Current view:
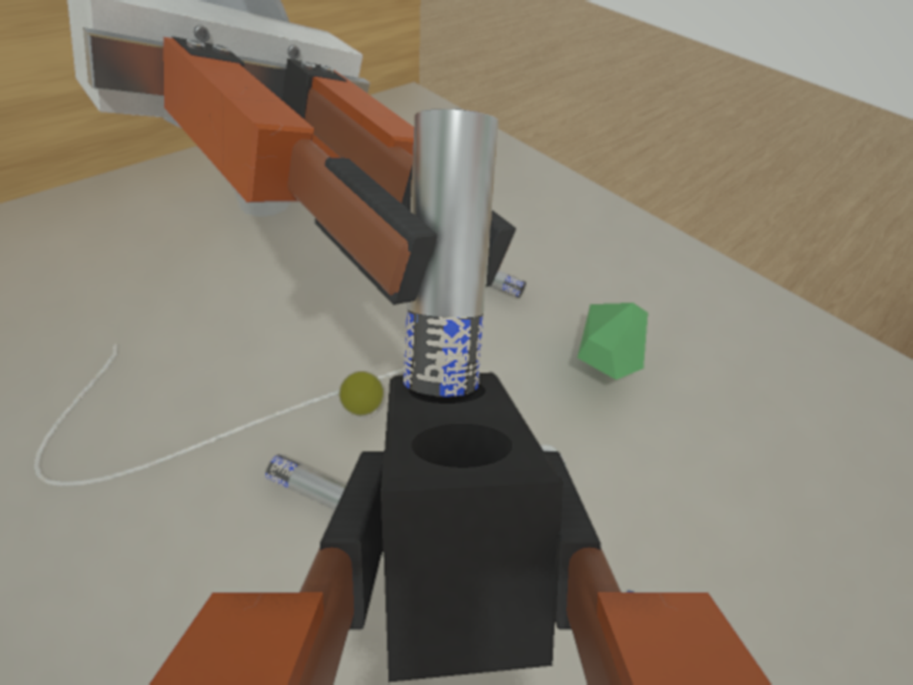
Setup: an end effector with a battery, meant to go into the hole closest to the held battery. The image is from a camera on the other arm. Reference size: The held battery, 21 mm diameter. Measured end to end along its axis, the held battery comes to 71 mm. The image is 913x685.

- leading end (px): x=440, y=384
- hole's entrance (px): x=447, y=390
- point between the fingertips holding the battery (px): x=458, y=265
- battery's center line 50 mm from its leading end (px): x=451, y=200
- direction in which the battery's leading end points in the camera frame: [-0.07, 0.97, 0.24]
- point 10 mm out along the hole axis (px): x=447, y=355
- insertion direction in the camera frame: [0.00, 0.97, 0.23]
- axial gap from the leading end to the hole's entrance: 1.1 mm
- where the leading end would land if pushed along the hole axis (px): x=440, y=387
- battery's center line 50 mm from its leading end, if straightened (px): x=439, y=200
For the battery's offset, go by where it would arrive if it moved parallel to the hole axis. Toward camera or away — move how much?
2.0 mm toward the camera.
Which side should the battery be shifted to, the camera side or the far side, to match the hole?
The camera side, 2.0 mm.
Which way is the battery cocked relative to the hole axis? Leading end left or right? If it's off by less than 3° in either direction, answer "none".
left
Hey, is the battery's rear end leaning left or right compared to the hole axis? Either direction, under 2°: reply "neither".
right
